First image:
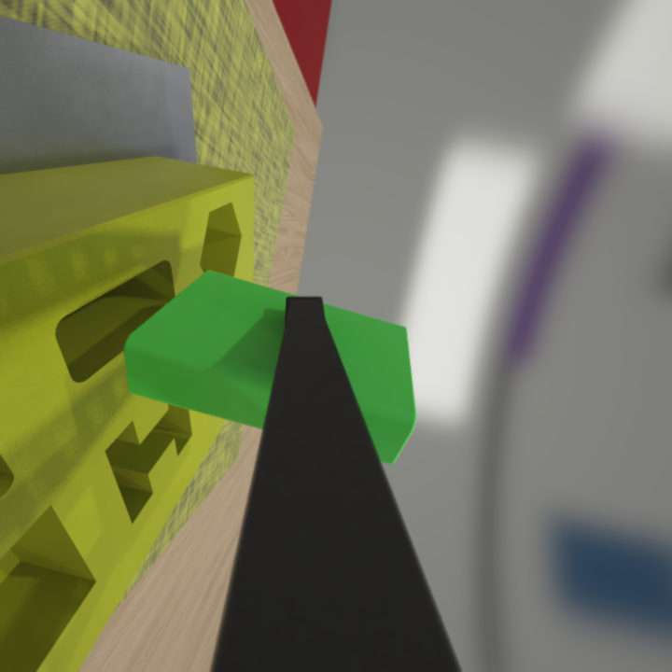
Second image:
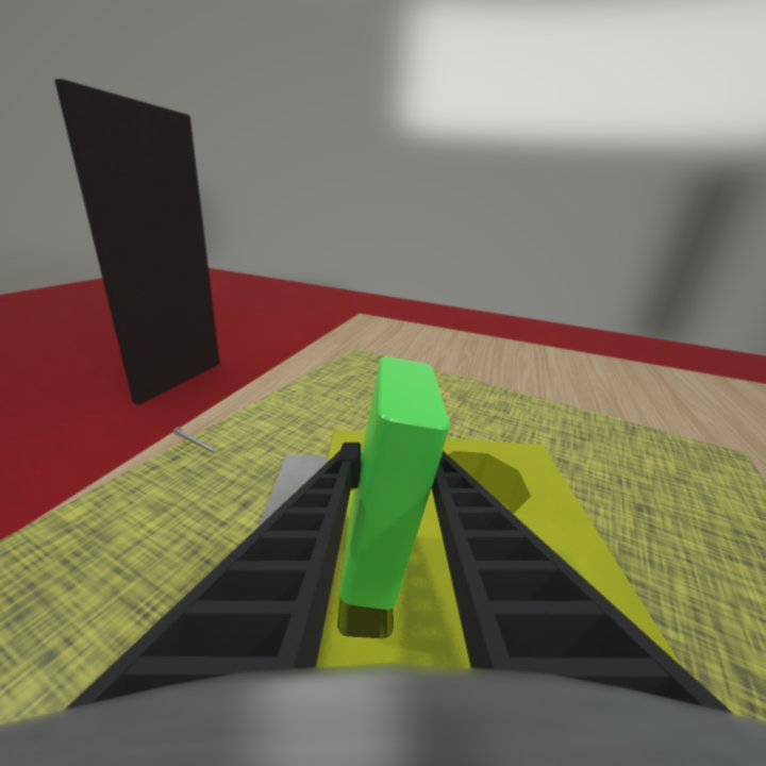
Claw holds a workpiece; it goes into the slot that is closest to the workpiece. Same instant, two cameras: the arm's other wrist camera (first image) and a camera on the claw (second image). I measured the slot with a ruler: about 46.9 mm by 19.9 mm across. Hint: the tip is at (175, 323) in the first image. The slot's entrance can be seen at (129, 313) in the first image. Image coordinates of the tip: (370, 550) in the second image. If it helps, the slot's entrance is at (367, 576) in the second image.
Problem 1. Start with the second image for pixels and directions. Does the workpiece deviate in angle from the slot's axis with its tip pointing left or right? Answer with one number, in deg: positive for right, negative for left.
-6.2
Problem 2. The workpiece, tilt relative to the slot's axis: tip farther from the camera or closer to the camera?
Closer
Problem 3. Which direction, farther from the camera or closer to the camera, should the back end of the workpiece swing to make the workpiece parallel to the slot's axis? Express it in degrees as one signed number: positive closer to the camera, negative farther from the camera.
2.5
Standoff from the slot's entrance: 15 mm
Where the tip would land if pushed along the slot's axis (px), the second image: (367, 576)
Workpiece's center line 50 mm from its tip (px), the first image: (335, 368)
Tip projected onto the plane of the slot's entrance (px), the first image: (129, 313)
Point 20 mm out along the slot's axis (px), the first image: (192, 327)
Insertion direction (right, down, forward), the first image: [-0.98, -0.21, 0.06]
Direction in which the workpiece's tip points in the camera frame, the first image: [-0.96, -0.27, -0.04]
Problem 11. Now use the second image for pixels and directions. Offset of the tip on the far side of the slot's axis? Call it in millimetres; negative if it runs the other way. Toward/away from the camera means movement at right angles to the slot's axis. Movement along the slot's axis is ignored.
0
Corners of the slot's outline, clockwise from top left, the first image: (50, 324), (169, 256), (176, 307), (75, 389)
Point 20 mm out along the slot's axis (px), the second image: (371, 540)
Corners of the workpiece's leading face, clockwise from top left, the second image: (351, 506), (392, 512), (394, 610), (340, 602)
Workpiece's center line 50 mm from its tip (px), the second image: (396, 441)
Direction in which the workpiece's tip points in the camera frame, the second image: [-0.19, 0.90, 0.40]
